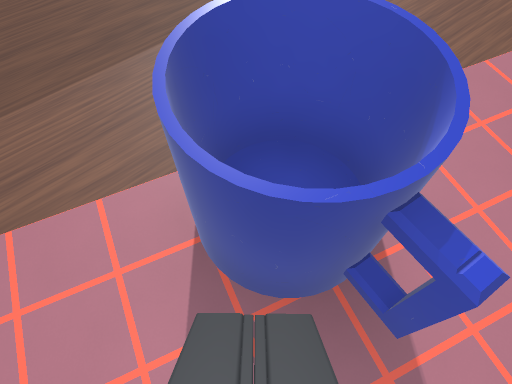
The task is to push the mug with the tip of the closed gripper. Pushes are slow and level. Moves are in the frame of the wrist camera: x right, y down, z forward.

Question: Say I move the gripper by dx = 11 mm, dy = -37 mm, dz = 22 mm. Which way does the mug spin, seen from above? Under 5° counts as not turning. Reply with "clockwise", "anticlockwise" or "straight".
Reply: straight

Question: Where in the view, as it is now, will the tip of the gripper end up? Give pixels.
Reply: (298, 177)

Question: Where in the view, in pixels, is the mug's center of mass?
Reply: (300, 177)

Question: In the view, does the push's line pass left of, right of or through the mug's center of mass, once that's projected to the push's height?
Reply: Through it

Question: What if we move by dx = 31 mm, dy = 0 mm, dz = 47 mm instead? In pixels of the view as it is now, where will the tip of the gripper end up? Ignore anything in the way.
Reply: (346, 290)

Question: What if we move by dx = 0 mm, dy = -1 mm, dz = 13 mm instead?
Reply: (254, 330)
